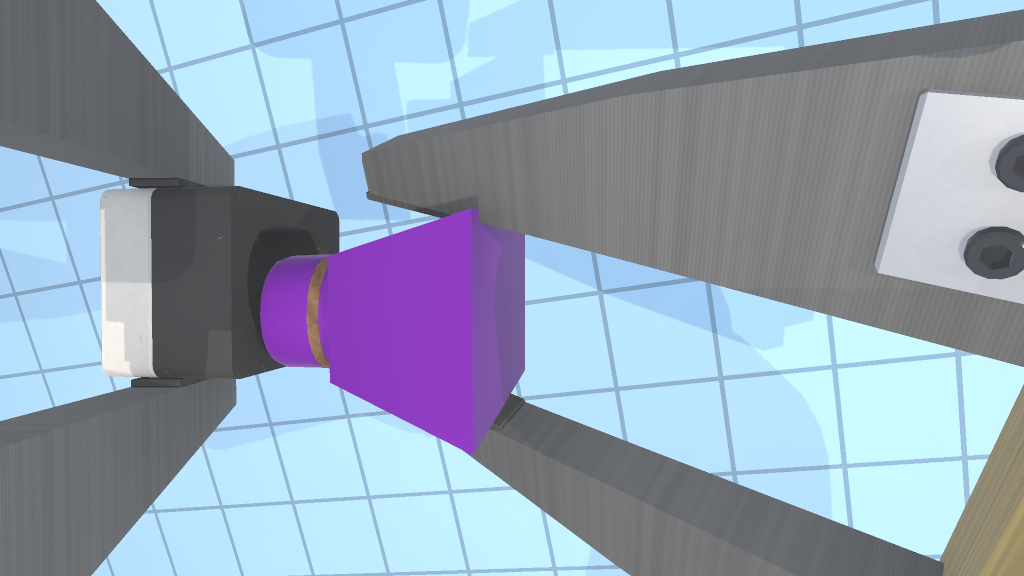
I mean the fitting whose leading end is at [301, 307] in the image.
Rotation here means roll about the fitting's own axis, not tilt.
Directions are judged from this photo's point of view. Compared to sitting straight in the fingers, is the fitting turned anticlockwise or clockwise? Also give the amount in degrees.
Clockwise, 29 degrees
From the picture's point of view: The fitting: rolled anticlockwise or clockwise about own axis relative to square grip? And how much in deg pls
Clockwise, 29 degrees
